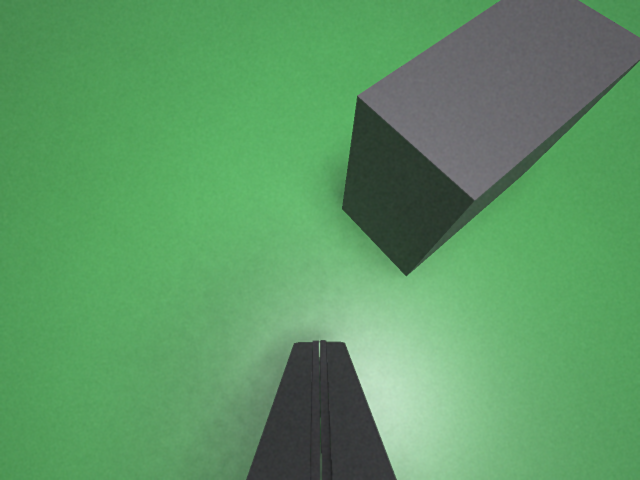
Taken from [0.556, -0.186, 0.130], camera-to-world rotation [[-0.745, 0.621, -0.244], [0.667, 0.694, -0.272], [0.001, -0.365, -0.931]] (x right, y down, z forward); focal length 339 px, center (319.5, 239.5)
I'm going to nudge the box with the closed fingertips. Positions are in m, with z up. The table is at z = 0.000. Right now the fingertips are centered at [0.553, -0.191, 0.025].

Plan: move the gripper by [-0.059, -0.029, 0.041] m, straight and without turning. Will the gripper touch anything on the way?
Yes

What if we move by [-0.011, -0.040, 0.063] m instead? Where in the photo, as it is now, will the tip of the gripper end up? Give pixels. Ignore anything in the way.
[208, 86]

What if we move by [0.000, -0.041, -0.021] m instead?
[248, 271]

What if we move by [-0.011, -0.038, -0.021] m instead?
[276, 259]
